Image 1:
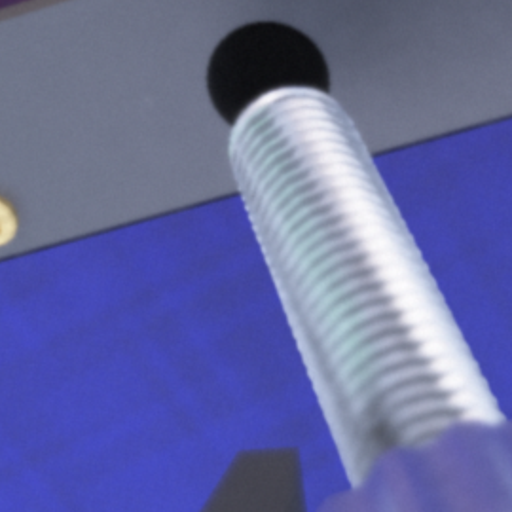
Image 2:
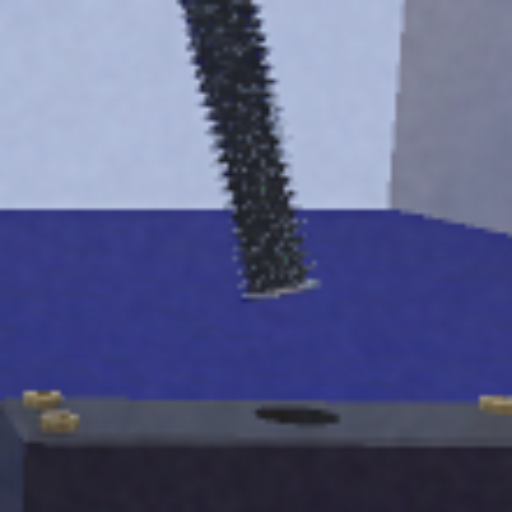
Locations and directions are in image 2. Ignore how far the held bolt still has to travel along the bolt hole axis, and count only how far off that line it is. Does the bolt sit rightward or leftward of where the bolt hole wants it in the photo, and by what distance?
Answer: Leftward, 3.5 mm

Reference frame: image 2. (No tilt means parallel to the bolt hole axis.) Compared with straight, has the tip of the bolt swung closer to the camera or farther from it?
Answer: closer

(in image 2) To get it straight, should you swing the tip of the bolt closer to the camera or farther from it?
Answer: farther

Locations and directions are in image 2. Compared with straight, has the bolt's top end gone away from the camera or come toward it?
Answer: Away

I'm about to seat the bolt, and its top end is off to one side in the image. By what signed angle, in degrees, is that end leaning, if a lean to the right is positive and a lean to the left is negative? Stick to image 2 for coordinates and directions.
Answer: -15.8°
